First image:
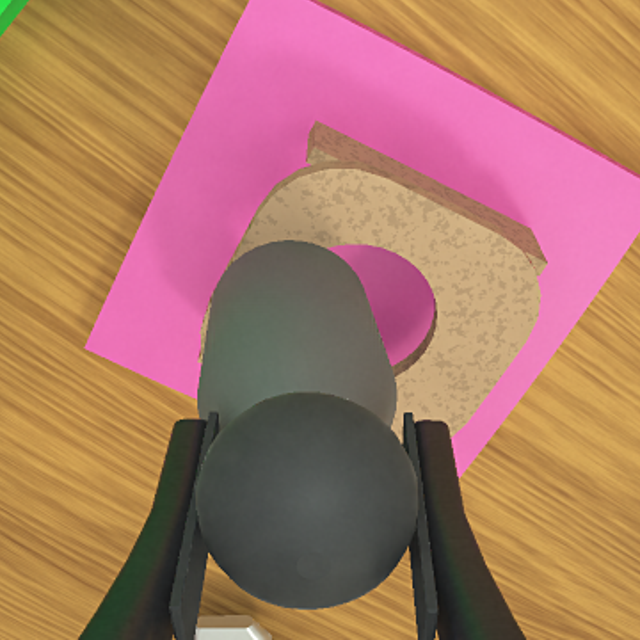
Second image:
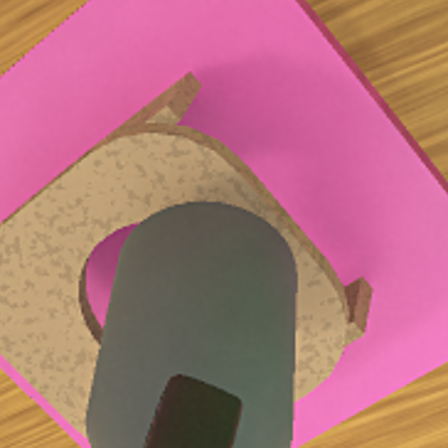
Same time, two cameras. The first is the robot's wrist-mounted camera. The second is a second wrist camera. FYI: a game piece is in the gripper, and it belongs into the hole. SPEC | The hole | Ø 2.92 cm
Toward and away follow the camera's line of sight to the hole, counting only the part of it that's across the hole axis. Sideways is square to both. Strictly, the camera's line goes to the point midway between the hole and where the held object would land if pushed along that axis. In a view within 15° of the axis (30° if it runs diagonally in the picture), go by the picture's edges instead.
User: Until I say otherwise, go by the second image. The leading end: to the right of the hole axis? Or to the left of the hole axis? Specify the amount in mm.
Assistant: Right, 3.7 mm
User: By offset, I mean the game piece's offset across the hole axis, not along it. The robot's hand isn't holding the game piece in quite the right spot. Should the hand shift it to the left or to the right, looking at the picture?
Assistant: It should shift it to the left.
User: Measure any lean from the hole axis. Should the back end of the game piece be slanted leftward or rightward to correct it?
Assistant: It should be slanted leftward.
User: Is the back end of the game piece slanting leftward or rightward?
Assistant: It slants rightward.
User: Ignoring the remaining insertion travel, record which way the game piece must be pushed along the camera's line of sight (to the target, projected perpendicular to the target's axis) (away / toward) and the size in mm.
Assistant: Away, 11.0 mm
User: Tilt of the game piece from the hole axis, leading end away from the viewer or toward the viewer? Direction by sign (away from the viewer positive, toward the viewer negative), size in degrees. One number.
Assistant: -5
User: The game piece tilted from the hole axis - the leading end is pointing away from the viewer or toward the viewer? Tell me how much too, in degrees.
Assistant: Toward, 5°
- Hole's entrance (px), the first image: (354, 318)
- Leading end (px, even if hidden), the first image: (289, 315)
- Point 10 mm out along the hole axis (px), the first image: (355, 349)
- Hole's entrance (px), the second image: (167, 304)
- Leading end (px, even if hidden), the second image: (207, 274)
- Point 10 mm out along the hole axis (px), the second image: (152, 338)
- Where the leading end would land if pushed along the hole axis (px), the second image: (214, 257)
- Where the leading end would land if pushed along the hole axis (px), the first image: (290, 300)
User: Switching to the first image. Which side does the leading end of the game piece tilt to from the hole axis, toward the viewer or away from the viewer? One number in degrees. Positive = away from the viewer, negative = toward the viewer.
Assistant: 10
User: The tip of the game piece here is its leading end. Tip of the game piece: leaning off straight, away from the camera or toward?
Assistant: Away
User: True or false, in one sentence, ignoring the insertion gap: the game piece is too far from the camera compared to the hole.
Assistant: False, it is not too far from the camera.
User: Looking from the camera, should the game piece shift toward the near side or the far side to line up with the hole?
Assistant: Far side
